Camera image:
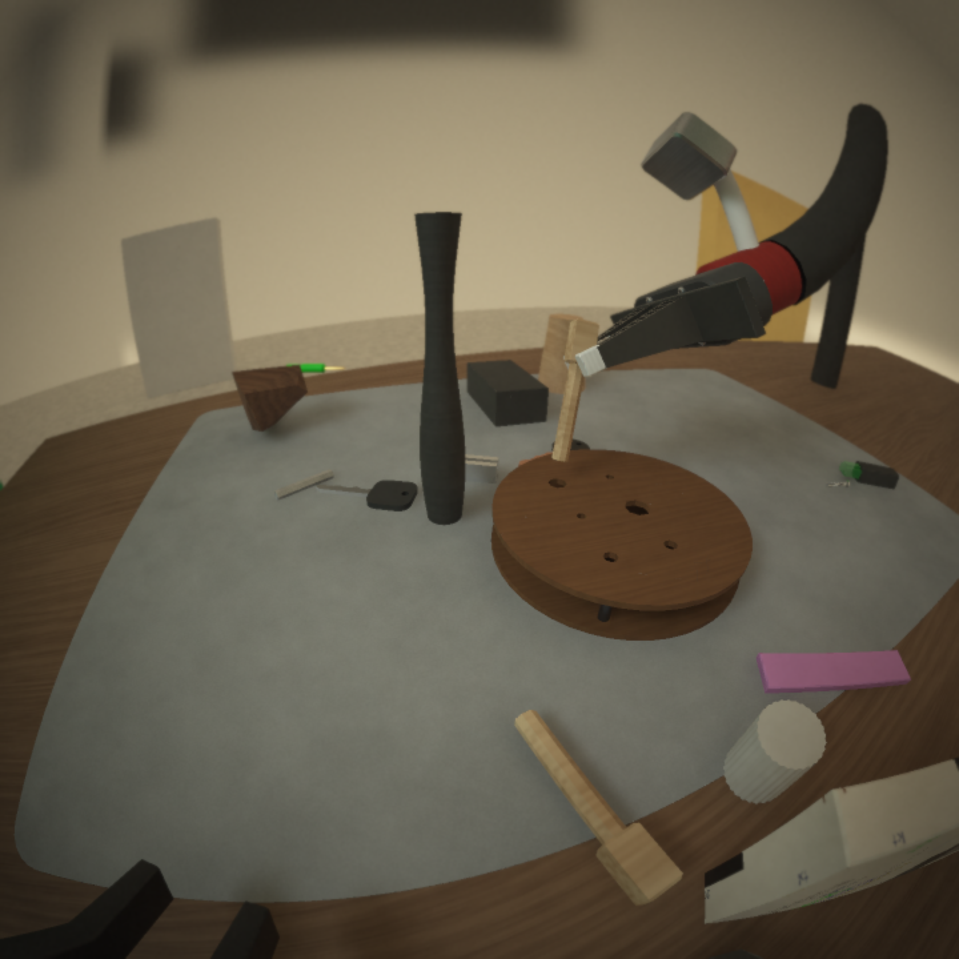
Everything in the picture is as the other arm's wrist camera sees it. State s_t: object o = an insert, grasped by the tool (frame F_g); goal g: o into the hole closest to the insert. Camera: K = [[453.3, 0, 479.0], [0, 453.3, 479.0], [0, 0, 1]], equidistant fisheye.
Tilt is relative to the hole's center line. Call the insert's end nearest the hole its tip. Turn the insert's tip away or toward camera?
away
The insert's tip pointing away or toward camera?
toward
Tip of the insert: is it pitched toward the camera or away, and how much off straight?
Toward, 20°
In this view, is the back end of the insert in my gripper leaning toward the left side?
No
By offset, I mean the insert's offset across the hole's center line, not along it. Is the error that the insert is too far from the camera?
Yes
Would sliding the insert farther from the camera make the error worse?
Yes
